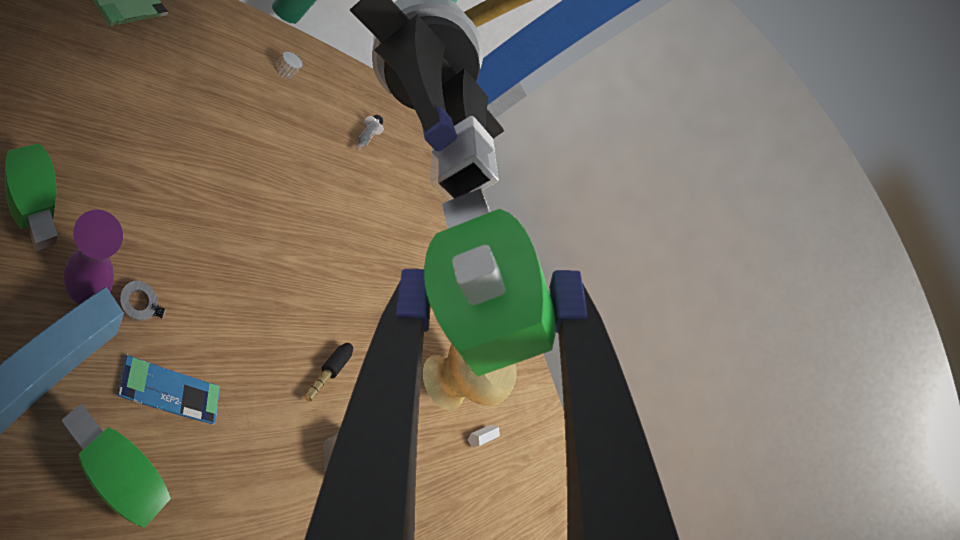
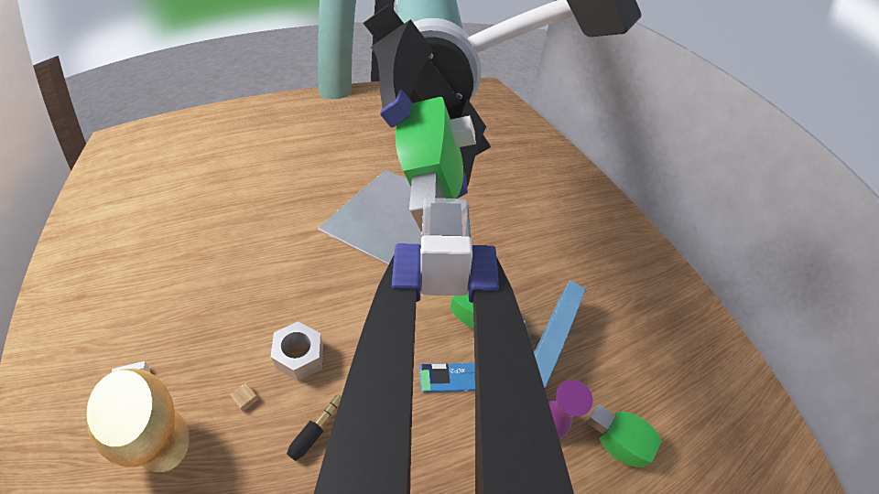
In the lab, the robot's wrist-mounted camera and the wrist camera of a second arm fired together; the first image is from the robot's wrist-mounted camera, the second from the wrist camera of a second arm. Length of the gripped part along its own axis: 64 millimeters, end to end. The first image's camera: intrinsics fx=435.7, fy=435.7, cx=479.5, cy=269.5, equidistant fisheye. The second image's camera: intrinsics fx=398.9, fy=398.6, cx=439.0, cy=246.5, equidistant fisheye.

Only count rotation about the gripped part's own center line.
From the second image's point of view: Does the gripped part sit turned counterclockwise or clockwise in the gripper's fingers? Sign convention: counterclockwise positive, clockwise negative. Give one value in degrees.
-19
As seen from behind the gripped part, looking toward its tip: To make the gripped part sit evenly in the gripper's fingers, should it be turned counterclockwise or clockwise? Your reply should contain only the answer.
Clockwise
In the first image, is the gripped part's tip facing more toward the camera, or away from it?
Away
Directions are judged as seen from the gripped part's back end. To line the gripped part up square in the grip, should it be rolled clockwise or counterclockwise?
Clockwise
